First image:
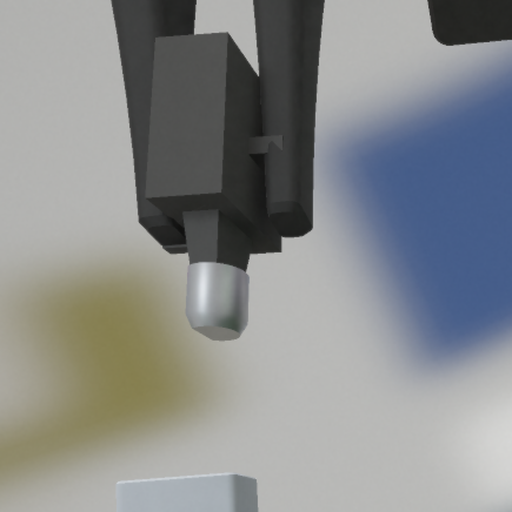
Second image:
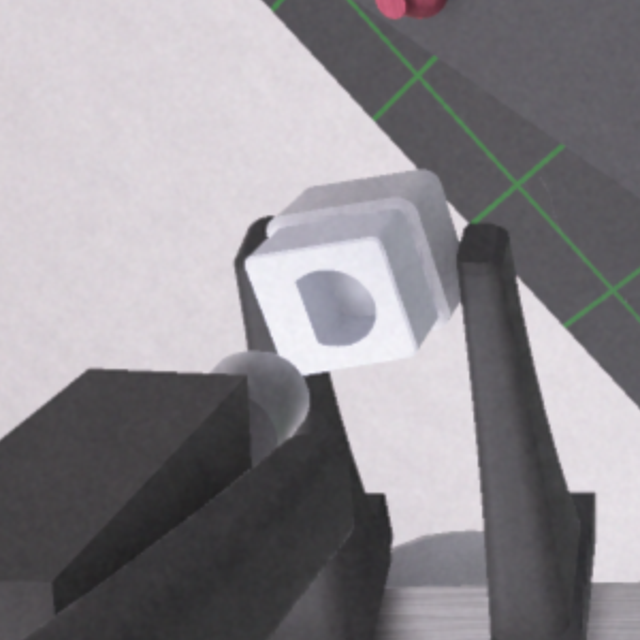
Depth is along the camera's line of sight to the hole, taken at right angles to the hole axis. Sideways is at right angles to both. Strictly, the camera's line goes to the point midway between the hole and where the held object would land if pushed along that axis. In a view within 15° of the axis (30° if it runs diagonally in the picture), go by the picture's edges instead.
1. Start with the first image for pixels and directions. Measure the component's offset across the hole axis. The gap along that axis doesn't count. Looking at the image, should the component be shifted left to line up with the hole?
Yes

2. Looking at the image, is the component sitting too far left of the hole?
No

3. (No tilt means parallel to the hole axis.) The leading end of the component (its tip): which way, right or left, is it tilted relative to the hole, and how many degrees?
Left, 4°

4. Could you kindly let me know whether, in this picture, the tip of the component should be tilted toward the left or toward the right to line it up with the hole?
The tip should be tilted toward the right.

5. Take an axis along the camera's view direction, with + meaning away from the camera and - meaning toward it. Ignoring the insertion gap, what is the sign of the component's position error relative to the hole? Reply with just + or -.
+

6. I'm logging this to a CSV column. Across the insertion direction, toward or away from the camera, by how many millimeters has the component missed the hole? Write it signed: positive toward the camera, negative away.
-2.5

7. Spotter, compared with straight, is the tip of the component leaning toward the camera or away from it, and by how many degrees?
Toward the camera, 3°
